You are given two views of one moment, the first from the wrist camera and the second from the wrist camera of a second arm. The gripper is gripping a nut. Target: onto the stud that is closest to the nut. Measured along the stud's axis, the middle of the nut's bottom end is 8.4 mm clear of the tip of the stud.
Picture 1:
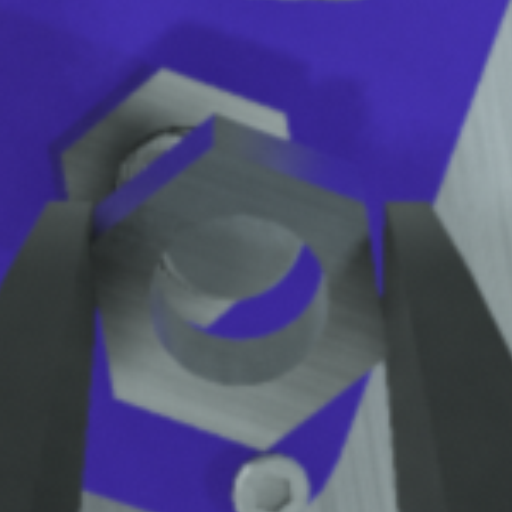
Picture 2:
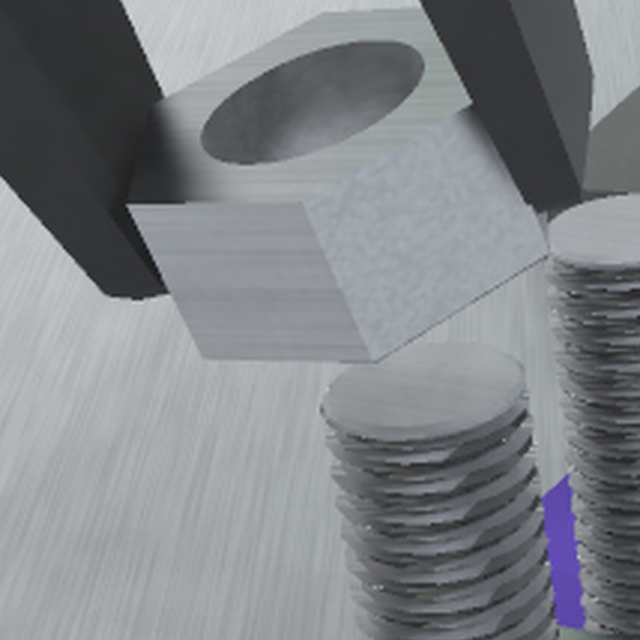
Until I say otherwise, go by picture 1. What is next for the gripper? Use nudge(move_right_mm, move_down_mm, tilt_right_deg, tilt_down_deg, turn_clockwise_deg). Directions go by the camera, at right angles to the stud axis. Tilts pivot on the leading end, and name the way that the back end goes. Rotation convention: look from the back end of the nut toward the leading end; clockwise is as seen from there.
nudge(1.0, -1.5, 11, -10, 0)
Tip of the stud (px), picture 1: (231, 226)
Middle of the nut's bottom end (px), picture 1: (239, 258)
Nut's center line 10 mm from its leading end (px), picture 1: (238, 300)
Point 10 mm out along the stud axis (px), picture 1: (257, 240)
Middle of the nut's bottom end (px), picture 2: (381, 257)
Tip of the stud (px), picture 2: (424, 382)
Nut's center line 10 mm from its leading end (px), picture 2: (314, 103)
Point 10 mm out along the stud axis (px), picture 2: (401, 219)
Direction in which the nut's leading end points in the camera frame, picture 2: [0.24, 0.82, 0.51]
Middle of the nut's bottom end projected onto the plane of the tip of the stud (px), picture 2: (400, 394)
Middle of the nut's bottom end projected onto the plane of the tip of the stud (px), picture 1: (218, 245)
